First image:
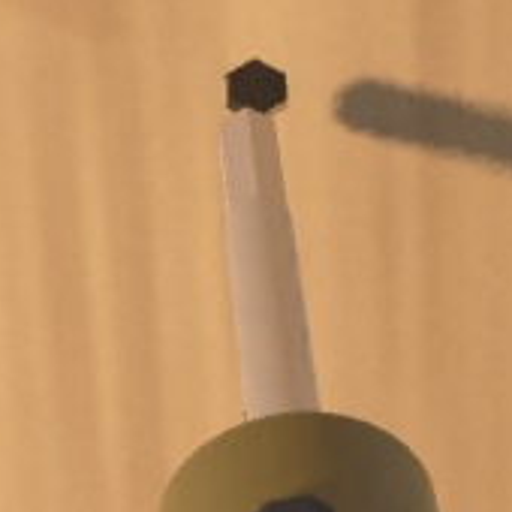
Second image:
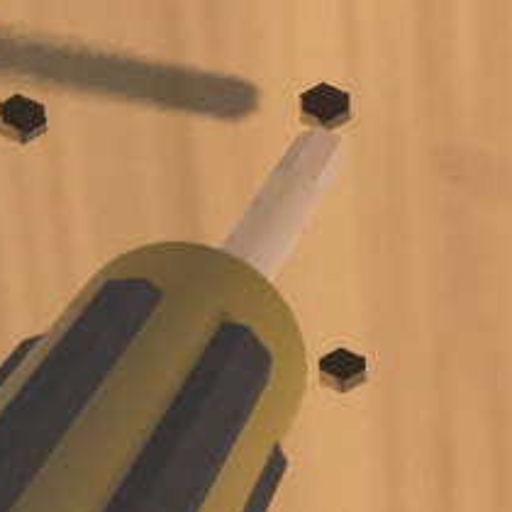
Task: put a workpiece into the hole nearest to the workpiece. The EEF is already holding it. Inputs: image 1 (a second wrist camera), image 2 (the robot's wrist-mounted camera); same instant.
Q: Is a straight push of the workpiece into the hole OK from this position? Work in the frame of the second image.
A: Not yet. Tilt the workpiece's back end 10° right and 10° away from the camera, pivoting on its tip. Then guide it straight in.
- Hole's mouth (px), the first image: (256, 91)
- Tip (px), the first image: (247, 132)
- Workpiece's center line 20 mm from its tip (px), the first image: (272, 326)
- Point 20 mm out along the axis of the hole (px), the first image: (225, 213)
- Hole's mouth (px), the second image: (324, 107)
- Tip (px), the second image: (320, 149)
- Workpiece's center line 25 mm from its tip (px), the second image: (235, 281)
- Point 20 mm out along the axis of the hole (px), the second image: (310, 252)
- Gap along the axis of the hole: 6.7 mm
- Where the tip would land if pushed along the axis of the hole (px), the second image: (324, 105)
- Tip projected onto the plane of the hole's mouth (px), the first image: (256, 95)
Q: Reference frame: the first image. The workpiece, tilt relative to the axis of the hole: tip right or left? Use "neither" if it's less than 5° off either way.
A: Left
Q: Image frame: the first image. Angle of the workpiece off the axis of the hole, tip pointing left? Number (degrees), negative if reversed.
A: 11
